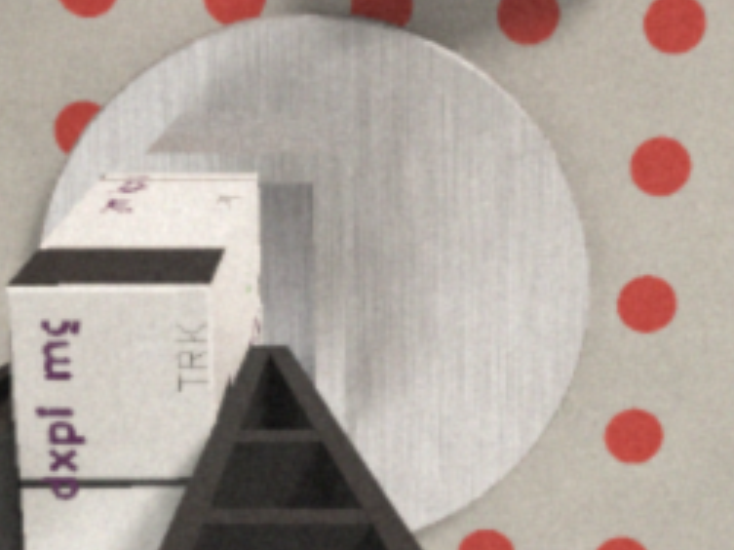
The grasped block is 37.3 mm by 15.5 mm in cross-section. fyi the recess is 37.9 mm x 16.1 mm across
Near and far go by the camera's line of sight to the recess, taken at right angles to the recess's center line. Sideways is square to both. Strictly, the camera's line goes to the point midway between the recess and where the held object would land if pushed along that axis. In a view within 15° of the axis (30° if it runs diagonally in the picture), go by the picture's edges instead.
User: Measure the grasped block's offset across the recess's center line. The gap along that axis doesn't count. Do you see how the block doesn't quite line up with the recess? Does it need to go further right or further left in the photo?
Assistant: It needs to go further right.
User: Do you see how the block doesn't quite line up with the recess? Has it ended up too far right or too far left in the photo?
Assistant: It's ended up too far left.
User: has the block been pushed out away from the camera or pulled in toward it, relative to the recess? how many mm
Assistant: pulled in toward the camera, 4.8 mm
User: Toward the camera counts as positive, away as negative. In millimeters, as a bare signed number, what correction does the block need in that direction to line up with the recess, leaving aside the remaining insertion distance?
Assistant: -4.8
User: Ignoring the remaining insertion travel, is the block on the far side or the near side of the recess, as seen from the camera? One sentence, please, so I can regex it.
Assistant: It is on the near side.
